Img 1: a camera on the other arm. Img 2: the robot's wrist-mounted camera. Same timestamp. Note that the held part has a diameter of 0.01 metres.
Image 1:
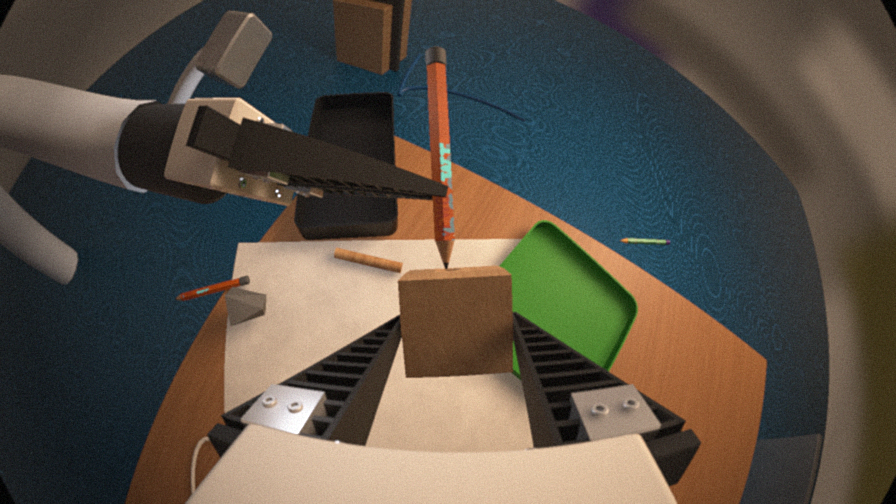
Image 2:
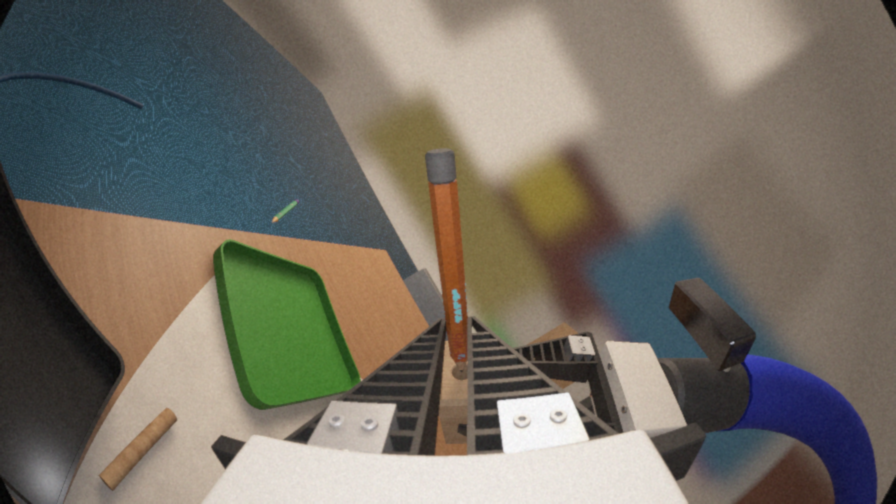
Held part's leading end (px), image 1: [446, 269]
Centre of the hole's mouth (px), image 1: [447, 269]
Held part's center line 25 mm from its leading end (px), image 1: [443, 212]
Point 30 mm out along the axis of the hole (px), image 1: [443, 201]
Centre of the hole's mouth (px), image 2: [462, 371]
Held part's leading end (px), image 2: [461, 371]
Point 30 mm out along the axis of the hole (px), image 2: [457, 329]
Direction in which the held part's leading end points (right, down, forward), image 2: [0.09, 0.88, 0.47]
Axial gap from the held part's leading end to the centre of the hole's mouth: 0.2 mm
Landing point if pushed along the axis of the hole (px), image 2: [461, 371]
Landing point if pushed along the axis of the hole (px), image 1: [446, 269]
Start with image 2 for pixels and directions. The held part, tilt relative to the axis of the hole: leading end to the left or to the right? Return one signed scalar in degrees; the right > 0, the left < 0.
0
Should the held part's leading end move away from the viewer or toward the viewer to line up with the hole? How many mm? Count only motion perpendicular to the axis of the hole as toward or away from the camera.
0.3 mm away
